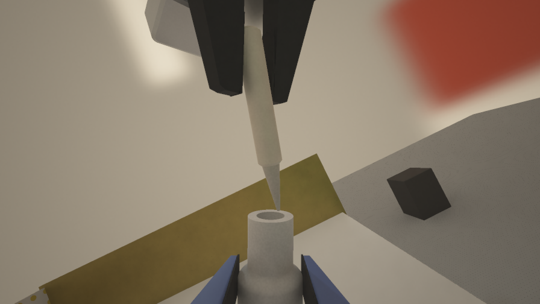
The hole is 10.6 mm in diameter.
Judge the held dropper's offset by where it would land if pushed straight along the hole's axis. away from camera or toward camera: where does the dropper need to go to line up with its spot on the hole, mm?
away from camera, 3.2 mm
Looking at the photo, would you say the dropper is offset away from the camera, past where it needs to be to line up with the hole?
No
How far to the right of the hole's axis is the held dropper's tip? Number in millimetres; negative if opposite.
3.0
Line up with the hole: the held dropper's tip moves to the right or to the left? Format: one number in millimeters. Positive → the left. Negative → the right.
3.0
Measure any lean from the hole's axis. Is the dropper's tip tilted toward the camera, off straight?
No.
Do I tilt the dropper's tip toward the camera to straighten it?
Yes.
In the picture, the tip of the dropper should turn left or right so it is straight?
left
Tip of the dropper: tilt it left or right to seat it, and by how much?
Left by 10°
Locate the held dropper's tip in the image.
(278, 210)
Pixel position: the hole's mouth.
(270, 215)
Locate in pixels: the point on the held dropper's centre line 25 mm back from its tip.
(266, 142)
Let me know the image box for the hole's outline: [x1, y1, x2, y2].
[256, 211, 284, 219]
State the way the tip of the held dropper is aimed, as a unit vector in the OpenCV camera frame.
[0.17, 0.98, 0.13]
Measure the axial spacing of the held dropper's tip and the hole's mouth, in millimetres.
2.8
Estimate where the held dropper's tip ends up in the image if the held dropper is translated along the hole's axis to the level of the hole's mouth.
(278, 218)
